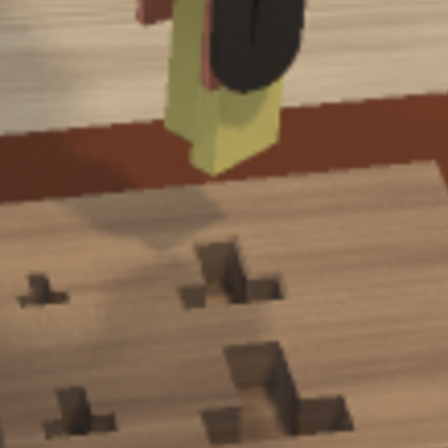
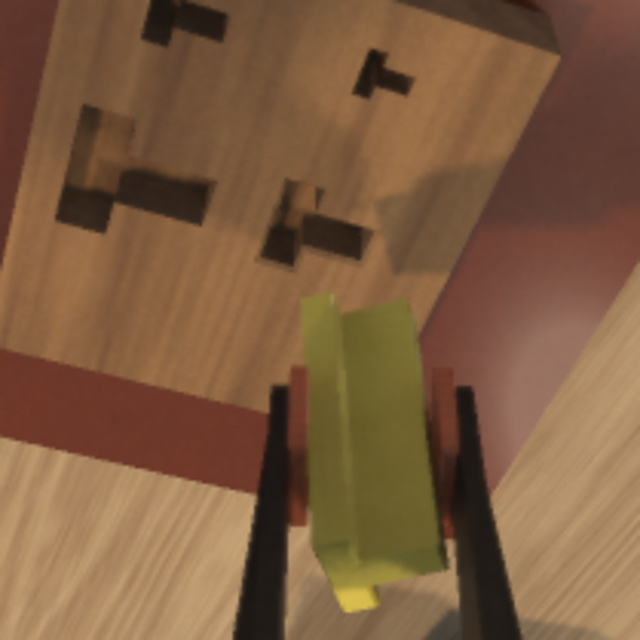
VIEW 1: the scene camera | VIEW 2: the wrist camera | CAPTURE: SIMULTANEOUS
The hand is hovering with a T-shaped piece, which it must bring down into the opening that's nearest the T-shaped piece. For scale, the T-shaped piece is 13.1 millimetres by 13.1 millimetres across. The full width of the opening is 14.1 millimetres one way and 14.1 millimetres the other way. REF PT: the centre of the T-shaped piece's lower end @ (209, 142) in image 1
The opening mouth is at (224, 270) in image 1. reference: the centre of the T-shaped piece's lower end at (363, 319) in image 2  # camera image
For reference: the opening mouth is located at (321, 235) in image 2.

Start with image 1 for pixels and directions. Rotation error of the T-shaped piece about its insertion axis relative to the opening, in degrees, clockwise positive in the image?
-35
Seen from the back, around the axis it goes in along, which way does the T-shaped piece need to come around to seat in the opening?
Clockwise
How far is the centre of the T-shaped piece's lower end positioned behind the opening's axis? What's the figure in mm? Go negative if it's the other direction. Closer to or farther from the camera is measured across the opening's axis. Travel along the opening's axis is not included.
5
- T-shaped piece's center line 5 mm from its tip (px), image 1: (212, 111)
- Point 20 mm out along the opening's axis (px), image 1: (231, 155)
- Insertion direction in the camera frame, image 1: [-0.01, 0.74, 0.67]
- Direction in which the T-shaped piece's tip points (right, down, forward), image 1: [-0.05, 0.79, 0.61]
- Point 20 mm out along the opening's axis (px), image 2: (320, 326)
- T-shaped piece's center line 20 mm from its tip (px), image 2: (373, 435)
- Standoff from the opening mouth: 19 mm
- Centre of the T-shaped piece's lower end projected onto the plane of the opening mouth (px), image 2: (360, 235)
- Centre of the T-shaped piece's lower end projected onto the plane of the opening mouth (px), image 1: (203, 248)
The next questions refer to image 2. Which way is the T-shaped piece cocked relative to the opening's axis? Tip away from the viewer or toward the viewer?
Toward
